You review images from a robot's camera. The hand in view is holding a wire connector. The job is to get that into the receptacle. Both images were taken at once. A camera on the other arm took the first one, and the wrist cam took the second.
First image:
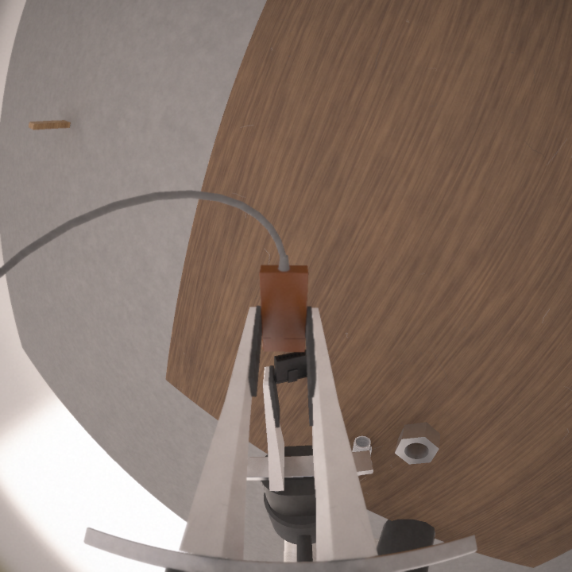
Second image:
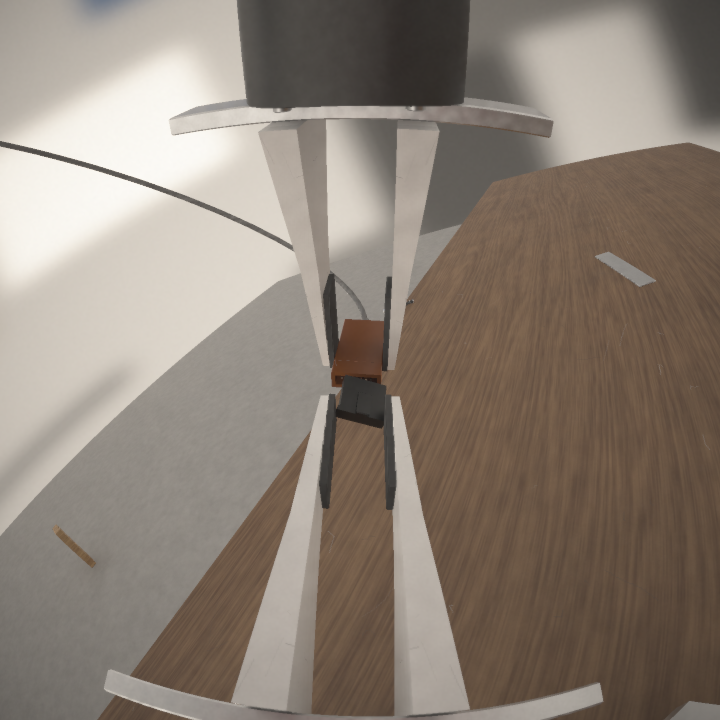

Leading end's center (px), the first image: [291, 355]
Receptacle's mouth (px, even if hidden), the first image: [283, 346]
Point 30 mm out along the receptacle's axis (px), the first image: [283, 387]
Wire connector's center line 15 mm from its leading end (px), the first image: [290, 373]
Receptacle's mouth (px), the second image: [355, 381]
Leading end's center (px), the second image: [364, 383]
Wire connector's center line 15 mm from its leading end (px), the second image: [360, 412]
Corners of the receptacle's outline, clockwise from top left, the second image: [334, 375], [377, 378], [376, 387], [335, 384]
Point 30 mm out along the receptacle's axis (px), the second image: [346, 435]
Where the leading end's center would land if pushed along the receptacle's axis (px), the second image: [365, 377]
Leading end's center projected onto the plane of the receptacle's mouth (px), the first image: [291, 349]

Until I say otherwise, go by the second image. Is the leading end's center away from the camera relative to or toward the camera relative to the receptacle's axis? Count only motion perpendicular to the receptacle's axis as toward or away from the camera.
Toward

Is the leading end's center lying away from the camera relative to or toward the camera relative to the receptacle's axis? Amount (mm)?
Toward, 3 mm

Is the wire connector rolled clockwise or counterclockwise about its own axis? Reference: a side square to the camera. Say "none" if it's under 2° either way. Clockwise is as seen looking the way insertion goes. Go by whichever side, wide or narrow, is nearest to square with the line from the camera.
Clockwise

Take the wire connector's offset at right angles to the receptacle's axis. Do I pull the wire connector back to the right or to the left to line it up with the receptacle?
left

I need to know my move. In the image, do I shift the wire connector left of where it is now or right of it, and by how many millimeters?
Left of it, 4 mm

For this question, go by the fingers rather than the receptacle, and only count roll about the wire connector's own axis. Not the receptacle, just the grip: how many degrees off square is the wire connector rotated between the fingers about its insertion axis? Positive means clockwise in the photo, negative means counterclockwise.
16°

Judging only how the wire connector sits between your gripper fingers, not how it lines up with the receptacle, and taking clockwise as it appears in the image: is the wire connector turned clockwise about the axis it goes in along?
Yes

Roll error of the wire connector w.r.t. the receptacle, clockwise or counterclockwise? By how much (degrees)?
Clockwise, 17°

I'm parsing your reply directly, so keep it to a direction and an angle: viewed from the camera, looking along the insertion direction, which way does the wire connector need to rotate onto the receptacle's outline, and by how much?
counterclockwise 17°

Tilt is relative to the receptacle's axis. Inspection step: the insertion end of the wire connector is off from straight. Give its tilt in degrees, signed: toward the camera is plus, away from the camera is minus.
8°

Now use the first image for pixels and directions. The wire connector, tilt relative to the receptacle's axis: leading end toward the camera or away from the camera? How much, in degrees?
Toward, 8°

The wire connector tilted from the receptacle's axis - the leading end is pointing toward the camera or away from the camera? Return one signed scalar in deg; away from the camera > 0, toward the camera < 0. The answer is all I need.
-8
